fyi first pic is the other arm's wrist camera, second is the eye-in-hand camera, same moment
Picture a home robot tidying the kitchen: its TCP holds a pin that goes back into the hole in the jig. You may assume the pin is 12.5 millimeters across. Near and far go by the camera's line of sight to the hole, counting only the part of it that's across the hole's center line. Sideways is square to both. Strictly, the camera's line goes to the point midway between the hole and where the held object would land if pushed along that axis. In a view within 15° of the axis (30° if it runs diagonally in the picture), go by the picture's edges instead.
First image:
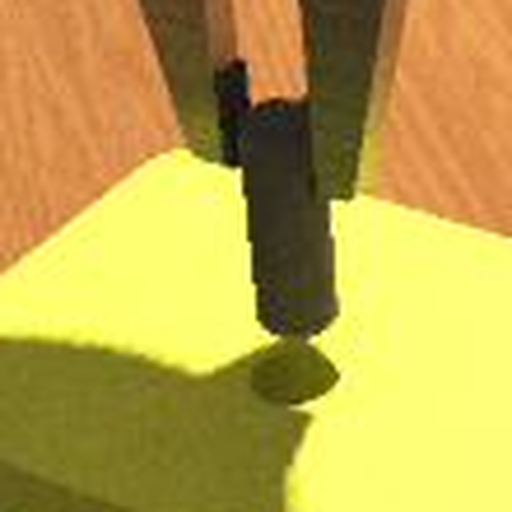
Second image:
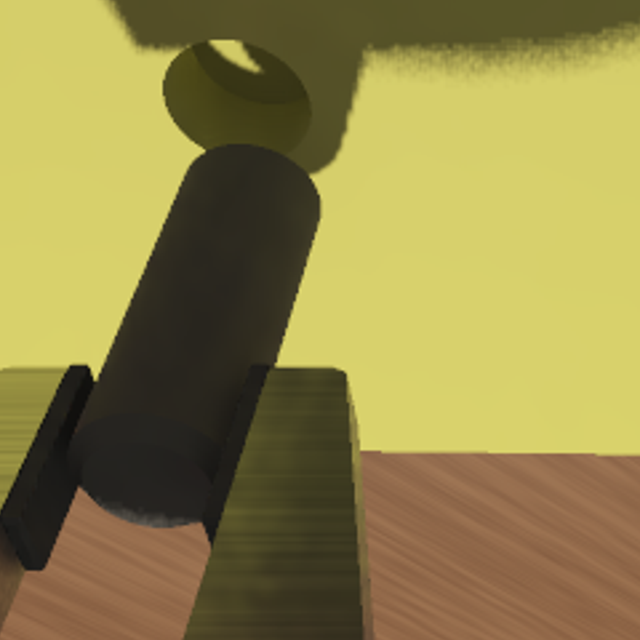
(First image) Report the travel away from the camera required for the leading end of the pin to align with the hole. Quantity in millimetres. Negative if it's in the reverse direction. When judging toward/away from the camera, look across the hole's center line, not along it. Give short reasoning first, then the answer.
The first image: tip at (298, 321), hole at (294, 377)
The second image: tip at (256, 189), hole at (237, 102)
Let g be the gap along the axis, d the offset away from the first image's camera, and s the offset to the right in the first image
s ≈ 1.5 mm
In the first image it looks 8.3 mm out along the axis: 0.79 g + 0.61 d = 8.3
In the second image it looks 4.4 mm across the axis (right is positive): 0.9 d - 0.43 s = 4.4
Solving: g = 6.2 mm, d = 5.6 mm
So: -5.6
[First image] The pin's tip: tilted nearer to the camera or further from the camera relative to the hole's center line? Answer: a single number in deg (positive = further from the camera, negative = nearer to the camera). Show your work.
If it were straight, the pin would be seen about 54° from end-on
It's seen about 54° from end-on
Its back end leans 54 - 54 = 0°
So: 0
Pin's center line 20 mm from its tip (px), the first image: (288, 211)
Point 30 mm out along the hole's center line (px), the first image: (278, 211)
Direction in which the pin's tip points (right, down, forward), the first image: [-0.03, 0.82, 0.58]
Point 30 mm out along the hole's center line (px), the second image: (149, 318)
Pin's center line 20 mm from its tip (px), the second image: (202, 337)
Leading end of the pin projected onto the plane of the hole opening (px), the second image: (270, 150)
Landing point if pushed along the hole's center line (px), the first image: (301, 354)
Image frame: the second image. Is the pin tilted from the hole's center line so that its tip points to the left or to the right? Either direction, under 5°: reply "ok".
ok
